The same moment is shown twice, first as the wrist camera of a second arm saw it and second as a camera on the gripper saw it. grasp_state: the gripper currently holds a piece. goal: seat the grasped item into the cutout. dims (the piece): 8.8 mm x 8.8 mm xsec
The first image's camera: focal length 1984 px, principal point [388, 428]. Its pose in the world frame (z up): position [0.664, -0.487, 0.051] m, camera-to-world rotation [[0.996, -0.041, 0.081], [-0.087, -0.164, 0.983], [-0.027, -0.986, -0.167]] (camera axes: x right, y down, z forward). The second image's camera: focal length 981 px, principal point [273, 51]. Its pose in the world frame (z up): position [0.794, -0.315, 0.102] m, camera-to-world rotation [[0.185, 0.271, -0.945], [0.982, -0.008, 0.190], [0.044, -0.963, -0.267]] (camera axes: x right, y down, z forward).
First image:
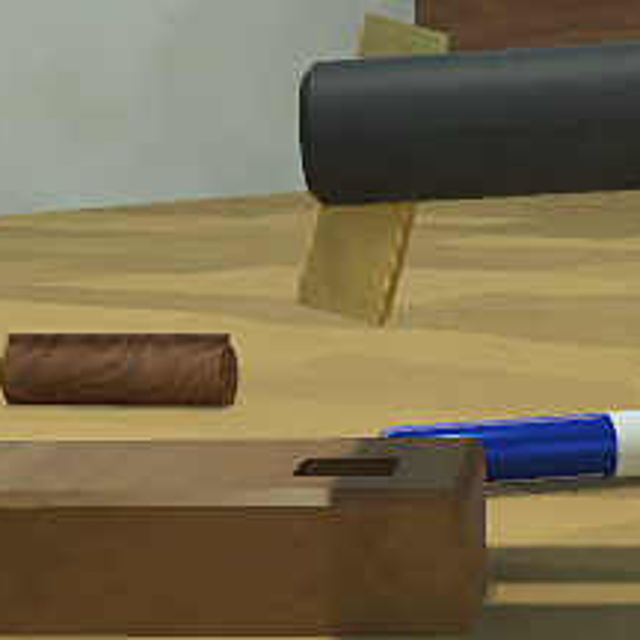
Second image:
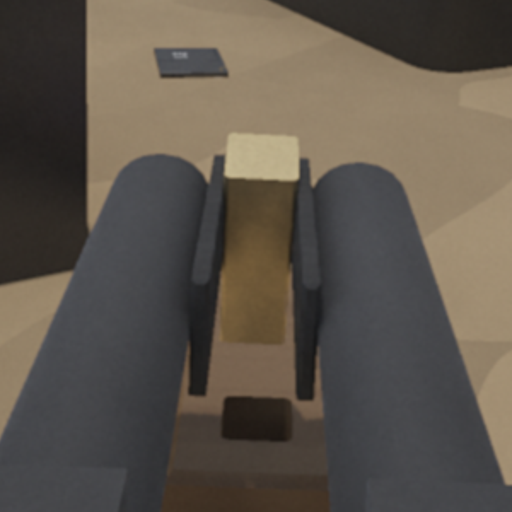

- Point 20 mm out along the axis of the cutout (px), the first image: [341, 267]
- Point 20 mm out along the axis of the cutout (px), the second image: [262, 292]
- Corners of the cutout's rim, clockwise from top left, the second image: [223, 395], [291, 398], [292, 442], [219, 439]
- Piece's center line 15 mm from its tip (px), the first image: [379, 160]
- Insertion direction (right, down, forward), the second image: [-0.04, 0.96, 0.27]
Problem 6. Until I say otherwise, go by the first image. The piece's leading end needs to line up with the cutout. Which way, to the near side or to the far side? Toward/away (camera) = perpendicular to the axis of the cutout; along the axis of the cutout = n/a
Far side
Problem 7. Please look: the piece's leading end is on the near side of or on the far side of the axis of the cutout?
Near side
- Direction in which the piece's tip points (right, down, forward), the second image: [-0.05, 0.85, 0.52]
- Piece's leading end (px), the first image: [342, 310]
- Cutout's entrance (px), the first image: [347, 467]
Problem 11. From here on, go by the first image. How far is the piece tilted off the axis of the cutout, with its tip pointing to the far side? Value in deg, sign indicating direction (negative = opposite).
2
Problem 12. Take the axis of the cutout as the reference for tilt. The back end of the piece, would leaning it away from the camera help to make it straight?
Yes
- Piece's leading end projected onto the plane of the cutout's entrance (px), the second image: [249, 418]
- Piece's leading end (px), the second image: [253, 319]
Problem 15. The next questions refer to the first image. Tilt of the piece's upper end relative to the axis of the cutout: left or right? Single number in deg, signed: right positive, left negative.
16
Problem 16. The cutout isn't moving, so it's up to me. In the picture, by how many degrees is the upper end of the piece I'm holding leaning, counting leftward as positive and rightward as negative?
-16°
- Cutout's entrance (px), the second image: [257, 418]
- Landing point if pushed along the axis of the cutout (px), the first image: [347, 469]
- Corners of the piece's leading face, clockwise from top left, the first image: [292, 303], [305, 294], [390, 317], [380, 326]
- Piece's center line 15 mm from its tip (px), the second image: [257, 236]
